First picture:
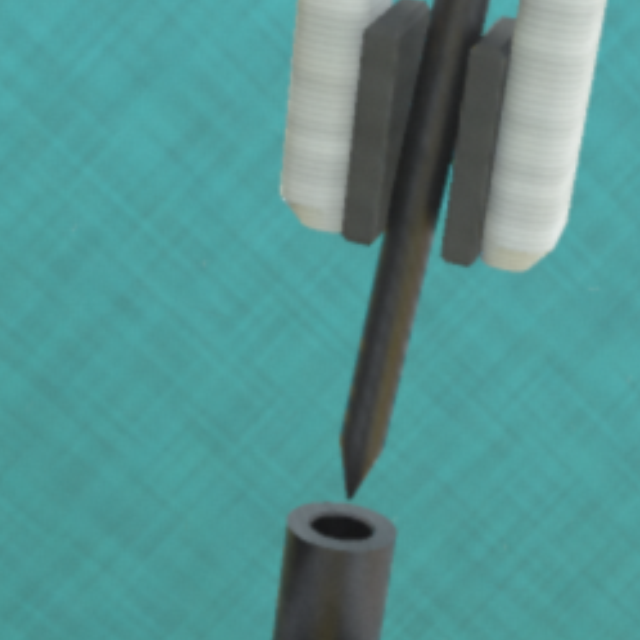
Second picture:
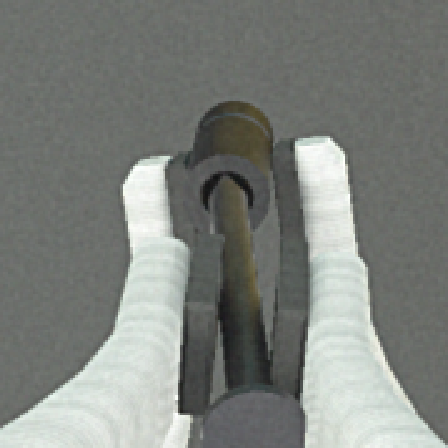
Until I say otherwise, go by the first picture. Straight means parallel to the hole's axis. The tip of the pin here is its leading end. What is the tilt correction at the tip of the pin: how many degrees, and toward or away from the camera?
11° toward the camera

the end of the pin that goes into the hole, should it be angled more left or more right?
right

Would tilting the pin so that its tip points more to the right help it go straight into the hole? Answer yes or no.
yes

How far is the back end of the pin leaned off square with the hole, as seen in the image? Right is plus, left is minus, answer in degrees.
4°

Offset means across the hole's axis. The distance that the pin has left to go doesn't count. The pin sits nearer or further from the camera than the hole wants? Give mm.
Further, 2 mm.

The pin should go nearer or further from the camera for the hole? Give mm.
Nearer, 2 mm.
